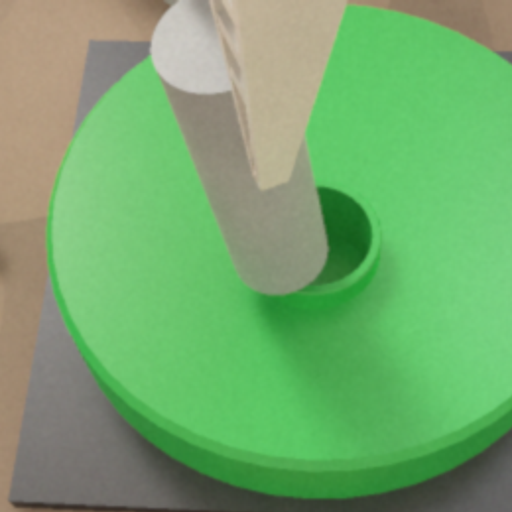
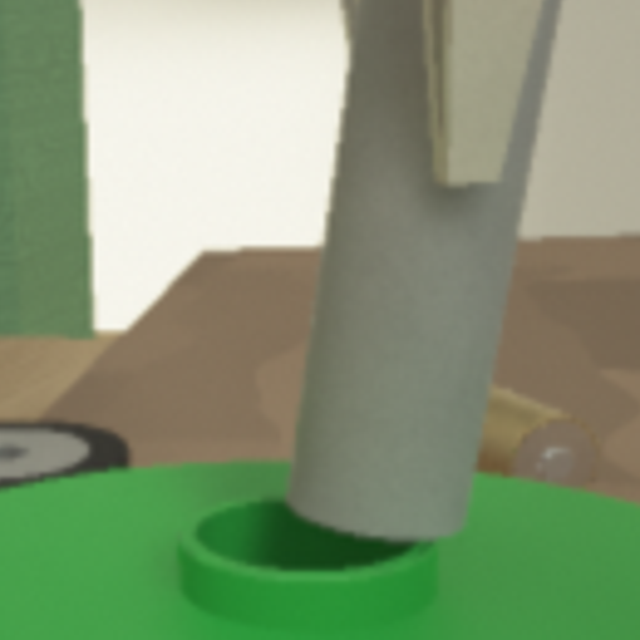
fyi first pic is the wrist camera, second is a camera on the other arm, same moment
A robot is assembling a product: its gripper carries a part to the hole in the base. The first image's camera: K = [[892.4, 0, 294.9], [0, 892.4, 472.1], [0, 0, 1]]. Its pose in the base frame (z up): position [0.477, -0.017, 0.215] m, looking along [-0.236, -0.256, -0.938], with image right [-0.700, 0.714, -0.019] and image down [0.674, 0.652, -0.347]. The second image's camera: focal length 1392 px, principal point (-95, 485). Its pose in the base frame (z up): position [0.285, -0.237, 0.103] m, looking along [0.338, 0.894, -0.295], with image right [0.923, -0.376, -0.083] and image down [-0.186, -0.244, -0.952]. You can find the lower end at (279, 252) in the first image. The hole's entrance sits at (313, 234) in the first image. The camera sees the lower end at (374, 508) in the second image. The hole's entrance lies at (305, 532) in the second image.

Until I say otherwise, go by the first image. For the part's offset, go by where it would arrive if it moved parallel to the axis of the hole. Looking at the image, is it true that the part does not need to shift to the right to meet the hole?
No
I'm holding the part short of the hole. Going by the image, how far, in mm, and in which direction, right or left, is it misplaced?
8 mm, left
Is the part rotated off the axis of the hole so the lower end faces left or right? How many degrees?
7° right
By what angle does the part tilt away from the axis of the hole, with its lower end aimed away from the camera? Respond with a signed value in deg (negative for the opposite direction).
+2
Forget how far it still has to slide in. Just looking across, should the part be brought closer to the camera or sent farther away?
farther away
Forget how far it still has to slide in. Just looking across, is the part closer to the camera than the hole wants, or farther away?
closer
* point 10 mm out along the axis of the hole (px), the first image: (313, 207)
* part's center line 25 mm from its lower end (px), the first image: (259, 183)
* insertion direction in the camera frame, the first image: [0.02, 0.35, 0.94]
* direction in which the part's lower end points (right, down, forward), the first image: [0.15, 0.32, 0.94]
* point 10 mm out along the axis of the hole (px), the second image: (305, 455)
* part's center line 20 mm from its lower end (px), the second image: (399, 353)
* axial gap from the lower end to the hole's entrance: 2 mm
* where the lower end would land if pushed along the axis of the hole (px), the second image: (373, 520)
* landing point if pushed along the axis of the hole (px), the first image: (280, 256)
